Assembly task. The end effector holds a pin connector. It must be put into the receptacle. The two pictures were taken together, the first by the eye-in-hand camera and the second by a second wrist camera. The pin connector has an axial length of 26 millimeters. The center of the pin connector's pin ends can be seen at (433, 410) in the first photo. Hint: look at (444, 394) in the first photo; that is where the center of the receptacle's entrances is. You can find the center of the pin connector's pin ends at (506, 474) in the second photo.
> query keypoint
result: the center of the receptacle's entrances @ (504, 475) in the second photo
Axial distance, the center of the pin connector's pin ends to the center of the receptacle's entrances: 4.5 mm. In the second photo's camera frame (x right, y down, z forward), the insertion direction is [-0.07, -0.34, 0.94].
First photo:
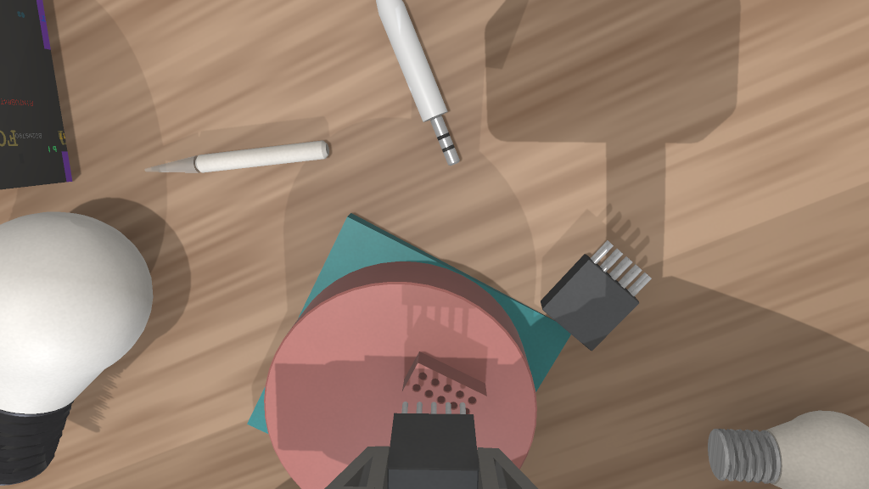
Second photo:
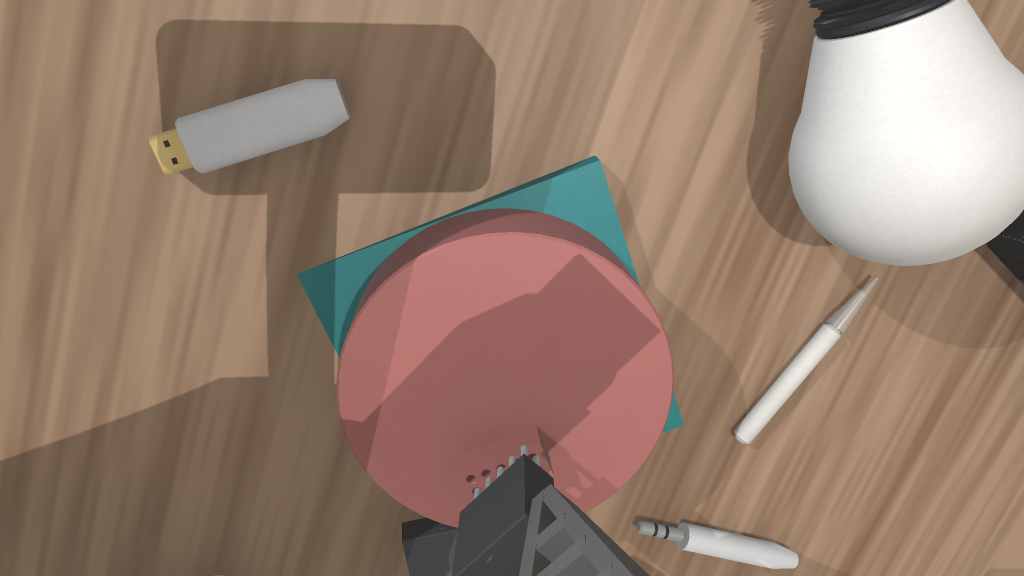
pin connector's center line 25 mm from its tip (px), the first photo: (432, 481)
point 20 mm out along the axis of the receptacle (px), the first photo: (443, 438)
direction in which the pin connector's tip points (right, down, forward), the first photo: [0.01, -0.31, 0.95]
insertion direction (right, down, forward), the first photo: [0.03, -0.23, 0.97]
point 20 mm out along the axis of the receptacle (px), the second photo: (510, 538)
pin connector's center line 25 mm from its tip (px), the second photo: (504, 556)
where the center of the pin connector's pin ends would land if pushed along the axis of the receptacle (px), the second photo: (505, 462)
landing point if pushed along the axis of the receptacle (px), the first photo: (434, 401)
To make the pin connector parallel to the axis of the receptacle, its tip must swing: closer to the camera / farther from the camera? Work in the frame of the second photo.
closer
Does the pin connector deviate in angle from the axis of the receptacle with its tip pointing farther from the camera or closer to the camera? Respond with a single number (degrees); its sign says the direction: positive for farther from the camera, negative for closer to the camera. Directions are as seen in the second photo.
3
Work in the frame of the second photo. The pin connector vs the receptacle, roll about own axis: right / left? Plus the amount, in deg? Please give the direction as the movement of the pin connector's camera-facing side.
left, 26°
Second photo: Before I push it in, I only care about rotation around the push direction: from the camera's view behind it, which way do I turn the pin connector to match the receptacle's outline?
Clockwise
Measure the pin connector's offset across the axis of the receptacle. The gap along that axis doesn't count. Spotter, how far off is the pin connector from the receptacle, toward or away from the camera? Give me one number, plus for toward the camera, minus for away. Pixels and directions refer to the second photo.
+3.3 mm
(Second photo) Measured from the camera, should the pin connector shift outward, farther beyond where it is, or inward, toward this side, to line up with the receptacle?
Outward
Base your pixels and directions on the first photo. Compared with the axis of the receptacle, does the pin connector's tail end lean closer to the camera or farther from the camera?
farther
